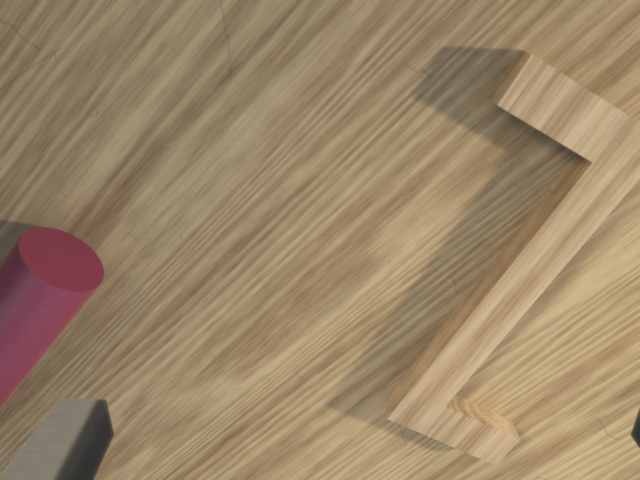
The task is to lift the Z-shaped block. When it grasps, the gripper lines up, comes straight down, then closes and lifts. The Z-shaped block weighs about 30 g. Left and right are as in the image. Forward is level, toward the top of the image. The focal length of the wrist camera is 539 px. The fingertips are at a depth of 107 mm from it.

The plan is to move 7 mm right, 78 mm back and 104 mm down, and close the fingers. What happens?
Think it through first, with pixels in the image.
Open fingertips: [240, 377] and [480, 377]
Their height above the table: 6 mm
Way in: clear.
The fingers overlap it by 6 mm from their tips.
Width at the pads: 29 mm
Once gripped, the pads press on it about 20° from head-on.
Weight: about 30 g
Center of mass: [505, 290], 50 mm horizontally from the middle of where it's gripped
The pads can hold that.
Answer: It's held firmly, and lifts cleanly.
